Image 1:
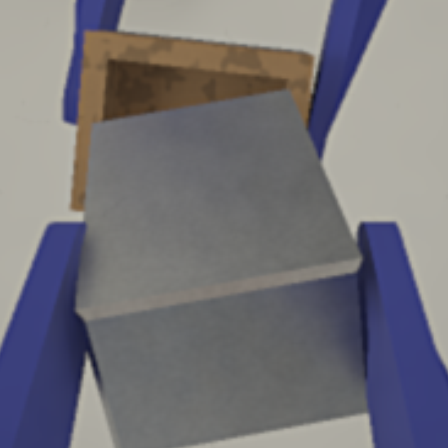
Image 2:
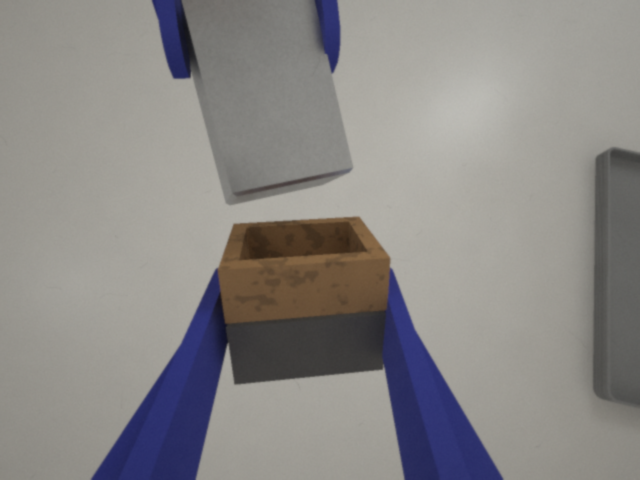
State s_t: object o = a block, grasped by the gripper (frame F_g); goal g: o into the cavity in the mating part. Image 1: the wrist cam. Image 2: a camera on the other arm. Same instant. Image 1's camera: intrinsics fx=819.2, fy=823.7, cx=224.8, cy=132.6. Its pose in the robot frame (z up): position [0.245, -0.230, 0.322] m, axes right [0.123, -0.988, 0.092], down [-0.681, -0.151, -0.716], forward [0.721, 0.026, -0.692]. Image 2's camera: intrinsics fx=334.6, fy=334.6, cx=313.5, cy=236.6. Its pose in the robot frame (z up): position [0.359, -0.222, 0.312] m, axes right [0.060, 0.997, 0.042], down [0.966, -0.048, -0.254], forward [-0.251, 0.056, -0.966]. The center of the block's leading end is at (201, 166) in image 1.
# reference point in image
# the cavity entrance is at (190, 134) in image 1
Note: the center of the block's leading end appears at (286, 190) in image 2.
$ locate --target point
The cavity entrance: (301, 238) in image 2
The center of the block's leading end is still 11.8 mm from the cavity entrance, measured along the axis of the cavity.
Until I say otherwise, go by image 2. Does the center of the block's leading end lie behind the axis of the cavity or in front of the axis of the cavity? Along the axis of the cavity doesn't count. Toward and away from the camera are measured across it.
behind

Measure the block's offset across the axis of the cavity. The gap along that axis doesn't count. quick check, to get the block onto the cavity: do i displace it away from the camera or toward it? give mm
toward the camera, 2.6 mm

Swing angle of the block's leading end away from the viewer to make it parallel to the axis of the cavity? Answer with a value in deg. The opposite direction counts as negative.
18

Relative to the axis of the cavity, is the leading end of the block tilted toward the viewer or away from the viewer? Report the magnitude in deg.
toward, 18 degrees

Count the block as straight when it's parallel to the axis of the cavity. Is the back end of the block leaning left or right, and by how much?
Left, 11°

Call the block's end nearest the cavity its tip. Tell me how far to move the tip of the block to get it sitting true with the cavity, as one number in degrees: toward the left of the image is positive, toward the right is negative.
11°

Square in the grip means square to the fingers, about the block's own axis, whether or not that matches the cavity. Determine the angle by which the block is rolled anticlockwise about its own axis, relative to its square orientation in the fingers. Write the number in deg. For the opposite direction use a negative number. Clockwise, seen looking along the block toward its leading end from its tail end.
7

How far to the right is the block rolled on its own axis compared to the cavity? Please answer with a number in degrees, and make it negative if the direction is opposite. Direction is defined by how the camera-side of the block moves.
15

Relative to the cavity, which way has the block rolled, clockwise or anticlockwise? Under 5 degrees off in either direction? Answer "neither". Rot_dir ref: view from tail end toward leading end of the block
anticlockwise

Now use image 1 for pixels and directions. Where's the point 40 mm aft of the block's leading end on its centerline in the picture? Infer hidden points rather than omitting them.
(232, 357)

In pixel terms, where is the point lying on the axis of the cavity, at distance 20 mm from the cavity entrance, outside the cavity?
(177, 153)

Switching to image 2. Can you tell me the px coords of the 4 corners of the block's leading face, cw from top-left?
(236, 196), (349, 172), (322, 185), (230, 205)

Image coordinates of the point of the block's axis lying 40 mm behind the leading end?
(244, 23)

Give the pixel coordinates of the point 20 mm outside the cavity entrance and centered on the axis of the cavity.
(297, 156)

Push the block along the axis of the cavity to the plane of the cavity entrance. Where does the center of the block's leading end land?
(288, 235)

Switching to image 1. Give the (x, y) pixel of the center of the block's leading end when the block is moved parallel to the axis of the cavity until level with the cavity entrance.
(207, 154)
